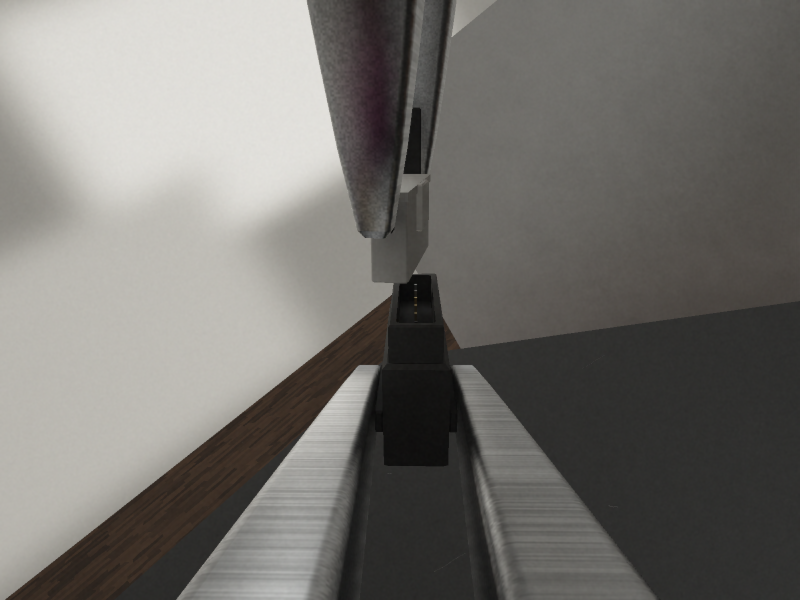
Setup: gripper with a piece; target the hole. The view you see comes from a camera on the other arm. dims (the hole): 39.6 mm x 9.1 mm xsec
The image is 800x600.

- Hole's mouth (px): [415, 295]
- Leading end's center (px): [403, 261]
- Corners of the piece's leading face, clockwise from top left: [400, 244], [428, 245], [407, 284], [371, 282]
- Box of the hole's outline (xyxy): [395, 274, 436, 322]
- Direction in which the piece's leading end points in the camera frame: [0.01, 0.95, 0.32]
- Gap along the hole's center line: 9 mm
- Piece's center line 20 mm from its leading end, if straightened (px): [402, 183]
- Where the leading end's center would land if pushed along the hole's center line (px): [403, 293]

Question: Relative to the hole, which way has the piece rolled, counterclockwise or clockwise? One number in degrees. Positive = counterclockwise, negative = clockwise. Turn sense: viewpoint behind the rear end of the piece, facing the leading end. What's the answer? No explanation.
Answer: -8

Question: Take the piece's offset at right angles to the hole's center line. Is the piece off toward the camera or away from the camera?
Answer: away from the camera

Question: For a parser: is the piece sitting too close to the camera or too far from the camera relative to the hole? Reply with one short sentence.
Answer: It is too far from the camera.

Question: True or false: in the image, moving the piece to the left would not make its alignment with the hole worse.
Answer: False
